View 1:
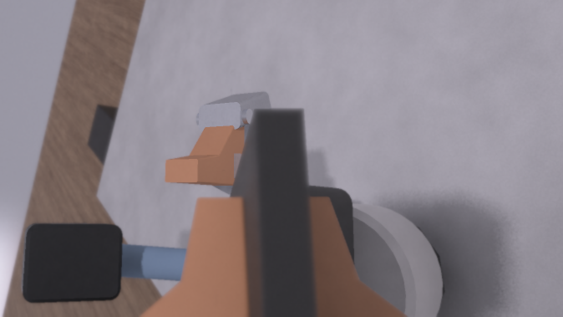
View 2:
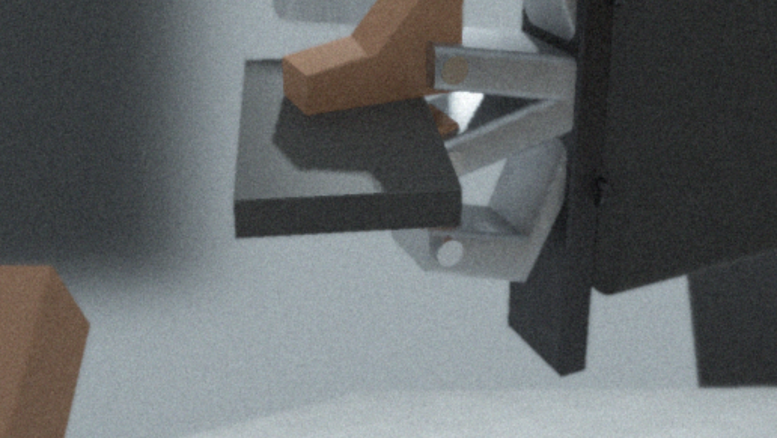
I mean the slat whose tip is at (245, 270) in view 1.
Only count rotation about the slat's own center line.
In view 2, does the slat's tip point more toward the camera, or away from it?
Toward

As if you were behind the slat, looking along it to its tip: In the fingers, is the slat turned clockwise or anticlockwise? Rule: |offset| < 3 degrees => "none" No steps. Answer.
none
